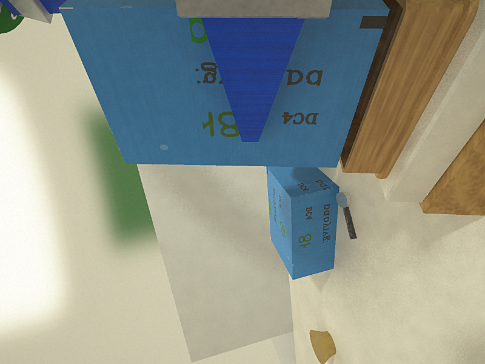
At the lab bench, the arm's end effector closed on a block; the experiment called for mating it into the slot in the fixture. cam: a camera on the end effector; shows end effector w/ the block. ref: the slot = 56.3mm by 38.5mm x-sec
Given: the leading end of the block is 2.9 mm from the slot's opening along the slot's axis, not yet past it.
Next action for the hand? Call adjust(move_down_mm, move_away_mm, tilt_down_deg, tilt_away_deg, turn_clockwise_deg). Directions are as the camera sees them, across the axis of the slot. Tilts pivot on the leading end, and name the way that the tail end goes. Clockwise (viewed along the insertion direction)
adjust(0.0, -0.3, 0, 0, 0)
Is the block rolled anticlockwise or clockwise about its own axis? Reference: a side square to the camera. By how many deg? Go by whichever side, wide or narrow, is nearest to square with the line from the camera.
Clockwise, 29°
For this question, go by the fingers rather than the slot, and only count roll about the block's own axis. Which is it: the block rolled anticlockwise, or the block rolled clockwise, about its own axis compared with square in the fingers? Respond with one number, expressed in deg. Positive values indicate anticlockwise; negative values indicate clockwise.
0
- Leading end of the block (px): (345, 75)
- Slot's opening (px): (353, 75)
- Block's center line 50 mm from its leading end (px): (205, 73)
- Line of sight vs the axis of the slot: 72°
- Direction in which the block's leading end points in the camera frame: [1.00, 0.02, -0.02]
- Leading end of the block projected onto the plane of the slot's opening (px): (353, 75)
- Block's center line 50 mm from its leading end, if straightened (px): (205, 72)
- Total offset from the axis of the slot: 0 mm
